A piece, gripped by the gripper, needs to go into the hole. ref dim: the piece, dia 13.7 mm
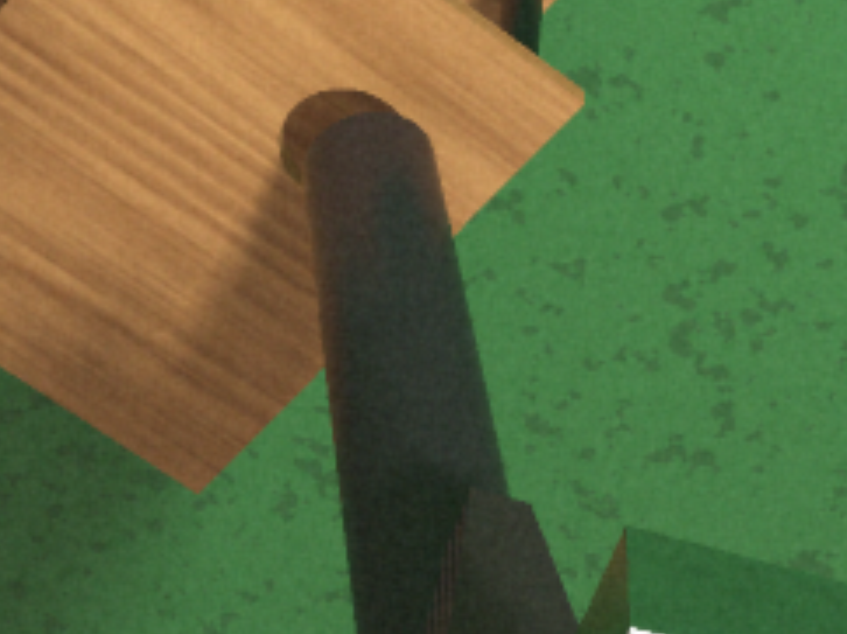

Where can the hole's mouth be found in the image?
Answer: (346, 147)
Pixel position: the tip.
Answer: (368, 166)
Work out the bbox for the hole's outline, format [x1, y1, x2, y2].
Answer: [278, 88, 413, 203]
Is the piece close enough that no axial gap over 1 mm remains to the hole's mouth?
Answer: no
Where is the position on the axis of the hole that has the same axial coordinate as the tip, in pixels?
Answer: (338, 179)
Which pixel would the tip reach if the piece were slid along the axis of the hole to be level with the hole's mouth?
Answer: (376, 134)
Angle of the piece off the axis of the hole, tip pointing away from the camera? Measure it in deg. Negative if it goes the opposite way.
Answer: -1
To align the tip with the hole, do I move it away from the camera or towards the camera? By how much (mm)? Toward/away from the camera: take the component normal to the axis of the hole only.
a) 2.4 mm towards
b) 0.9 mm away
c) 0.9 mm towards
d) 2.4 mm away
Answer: d
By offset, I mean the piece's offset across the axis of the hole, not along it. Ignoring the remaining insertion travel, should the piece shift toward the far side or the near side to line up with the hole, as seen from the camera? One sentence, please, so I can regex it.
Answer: It should shift toward the far side.
